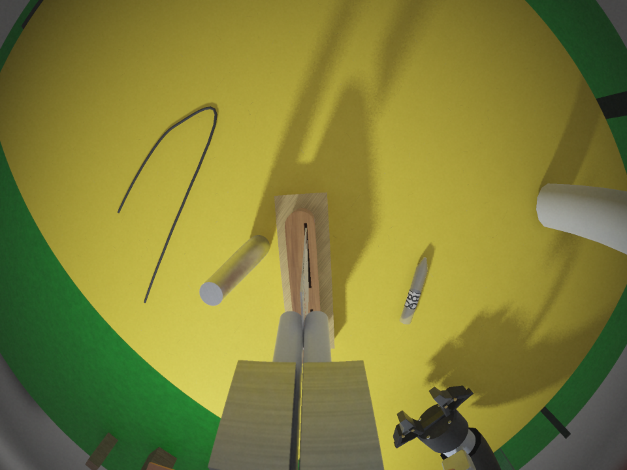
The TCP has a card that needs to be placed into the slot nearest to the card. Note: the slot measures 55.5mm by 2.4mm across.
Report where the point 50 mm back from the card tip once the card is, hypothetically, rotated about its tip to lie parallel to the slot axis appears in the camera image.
(305, 283)
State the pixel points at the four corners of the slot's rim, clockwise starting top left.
(304, 223), (307, 222), (311, 287), (308, 288)
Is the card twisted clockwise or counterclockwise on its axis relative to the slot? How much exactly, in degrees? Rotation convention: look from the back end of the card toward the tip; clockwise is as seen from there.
Clockwise, 3°
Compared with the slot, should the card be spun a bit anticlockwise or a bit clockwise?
anticlockwise
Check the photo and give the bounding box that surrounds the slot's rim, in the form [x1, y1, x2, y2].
[304, 222, 311, 288]
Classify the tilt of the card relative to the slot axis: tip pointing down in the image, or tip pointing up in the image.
Up
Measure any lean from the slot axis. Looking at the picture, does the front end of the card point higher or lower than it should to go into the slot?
higher
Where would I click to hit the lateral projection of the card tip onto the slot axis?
(307, 261)
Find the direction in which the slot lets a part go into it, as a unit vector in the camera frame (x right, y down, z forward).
[0.00, -0.15, 0.99]
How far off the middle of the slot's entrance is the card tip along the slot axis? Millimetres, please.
Hard to tell from nearly end-on: about 0 to 21 mm. A look from the side would settle it.
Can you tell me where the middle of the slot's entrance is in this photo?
(307, 256)
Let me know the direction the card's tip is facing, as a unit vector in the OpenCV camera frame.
[0.00, -0.34, 0.94]
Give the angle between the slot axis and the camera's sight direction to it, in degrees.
14°
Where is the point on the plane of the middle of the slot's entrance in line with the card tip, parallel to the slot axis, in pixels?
(307, 256)
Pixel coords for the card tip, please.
(307, 261)
